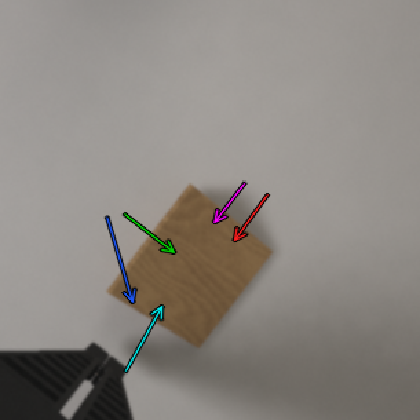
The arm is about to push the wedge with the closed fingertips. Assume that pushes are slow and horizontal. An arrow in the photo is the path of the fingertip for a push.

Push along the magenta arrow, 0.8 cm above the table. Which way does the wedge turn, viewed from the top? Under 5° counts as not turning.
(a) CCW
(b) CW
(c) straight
c
